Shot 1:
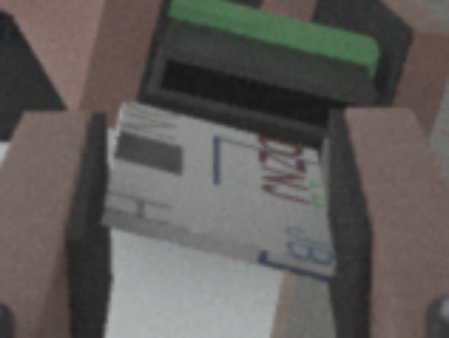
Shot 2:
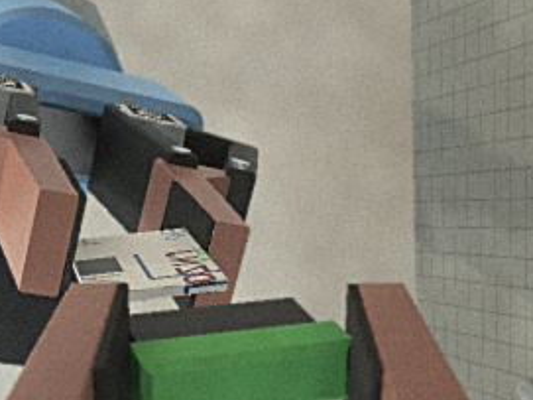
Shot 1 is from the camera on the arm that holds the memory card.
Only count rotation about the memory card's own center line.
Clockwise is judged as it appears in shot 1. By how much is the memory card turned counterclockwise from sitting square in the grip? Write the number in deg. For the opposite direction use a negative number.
-16.4
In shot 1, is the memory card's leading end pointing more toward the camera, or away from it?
Away
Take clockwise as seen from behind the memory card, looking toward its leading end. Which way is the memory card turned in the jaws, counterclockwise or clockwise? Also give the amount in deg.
Clockwise, 16.4°
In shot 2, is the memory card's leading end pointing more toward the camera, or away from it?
Toward
